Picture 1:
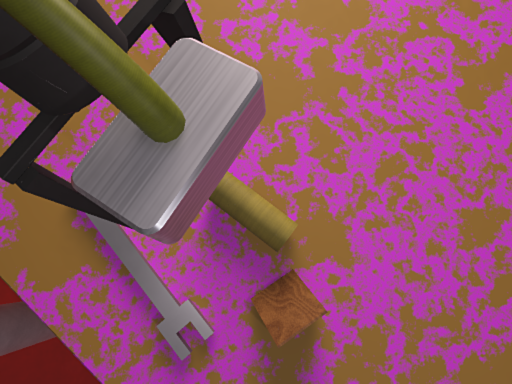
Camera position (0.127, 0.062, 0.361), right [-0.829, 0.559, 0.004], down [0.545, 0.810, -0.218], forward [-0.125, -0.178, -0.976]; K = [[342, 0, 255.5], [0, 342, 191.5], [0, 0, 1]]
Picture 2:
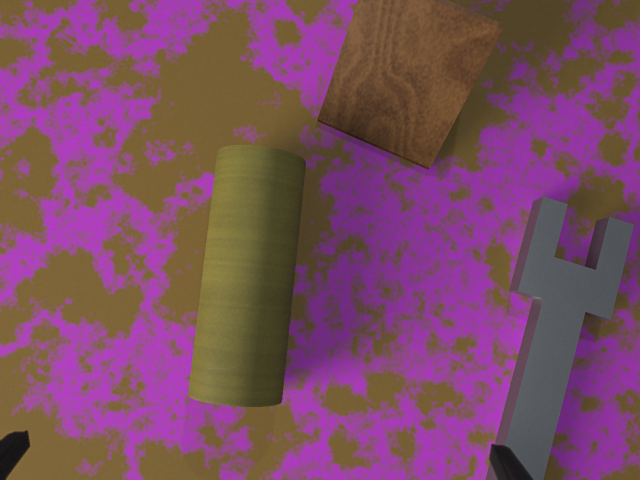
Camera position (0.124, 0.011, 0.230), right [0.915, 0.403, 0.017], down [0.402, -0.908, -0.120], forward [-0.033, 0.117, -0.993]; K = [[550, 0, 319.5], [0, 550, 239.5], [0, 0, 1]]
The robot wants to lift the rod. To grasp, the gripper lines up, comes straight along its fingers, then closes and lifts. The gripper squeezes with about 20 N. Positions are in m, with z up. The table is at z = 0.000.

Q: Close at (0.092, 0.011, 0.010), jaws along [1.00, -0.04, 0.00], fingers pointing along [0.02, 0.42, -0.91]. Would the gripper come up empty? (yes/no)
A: no
